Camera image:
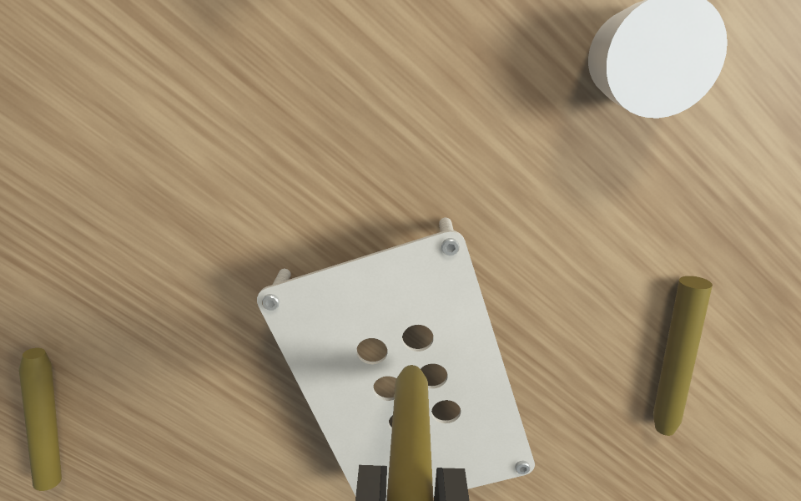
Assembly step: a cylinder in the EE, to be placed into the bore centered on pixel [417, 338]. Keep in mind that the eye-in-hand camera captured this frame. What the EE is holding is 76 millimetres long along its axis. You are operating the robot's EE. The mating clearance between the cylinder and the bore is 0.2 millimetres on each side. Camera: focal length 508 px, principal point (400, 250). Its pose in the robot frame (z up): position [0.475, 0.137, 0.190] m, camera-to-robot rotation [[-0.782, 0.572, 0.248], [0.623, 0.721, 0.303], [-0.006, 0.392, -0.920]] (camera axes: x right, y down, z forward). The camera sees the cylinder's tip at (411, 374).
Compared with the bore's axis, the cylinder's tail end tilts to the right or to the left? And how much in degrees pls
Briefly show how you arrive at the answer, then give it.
Tip at (411, 374)
50 mm back along its center line: (410, 463)
If it were straight, that would be at (414, 484)
The difference has a component of 2.9 px to the left
At about 3.57 px/mm, that's 2.9 / 3.57 = 0.8 mm
Its tail end leans asin(0.8 / 50) = 1° that way, so its tip points to the right
=> 1 degree left

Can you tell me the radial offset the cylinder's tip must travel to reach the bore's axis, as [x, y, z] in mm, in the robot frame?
[-7.8, -5.9, 0.0]

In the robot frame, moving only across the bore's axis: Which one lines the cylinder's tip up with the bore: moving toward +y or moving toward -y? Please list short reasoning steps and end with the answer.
Move to the right ≈ 2.8 mm, along [-0.81, 0.59, 0.00]
Move away from the viewer ≈ -9.4 mm, along [0.59, 0.81, 0.00]
y: 2.8 × 0.59 + -9.4 × 0.81 = -6.0 mm
=> -y

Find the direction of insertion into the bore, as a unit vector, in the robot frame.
[0.00, 0.00, -1.00]

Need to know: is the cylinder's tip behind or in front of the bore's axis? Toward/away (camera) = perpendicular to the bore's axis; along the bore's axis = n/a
behind

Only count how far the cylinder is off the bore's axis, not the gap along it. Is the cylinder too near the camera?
No

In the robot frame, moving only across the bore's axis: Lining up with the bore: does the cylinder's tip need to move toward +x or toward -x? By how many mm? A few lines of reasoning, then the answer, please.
Move to the right ≈ 2.8 mm, along [-0.81, 0.59, 0.00]
Move away from the viewer ≈ -9.4 mm, along [0.59, 0.81, 0.00]
x: 2.8 × -0.81 + -9.4 × 0.59 = -7.8 mm
=> 7.8 mm -x

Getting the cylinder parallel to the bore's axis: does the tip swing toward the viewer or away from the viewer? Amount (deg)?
8 degrees toward
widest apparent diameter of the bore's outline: 31 px
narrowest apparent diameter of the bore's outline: 27 px
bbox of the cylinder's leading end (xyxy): [400, 365, 422, 384]
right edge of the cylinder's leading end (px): (422, 374)
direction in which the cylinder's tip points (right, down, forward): [0.03, -0.25, 0.97]
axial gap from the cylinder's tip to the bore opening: 10.1 mm
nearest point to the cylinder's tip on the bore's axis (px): (418, 353)
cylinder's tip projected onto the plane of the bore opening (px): (411, 358)
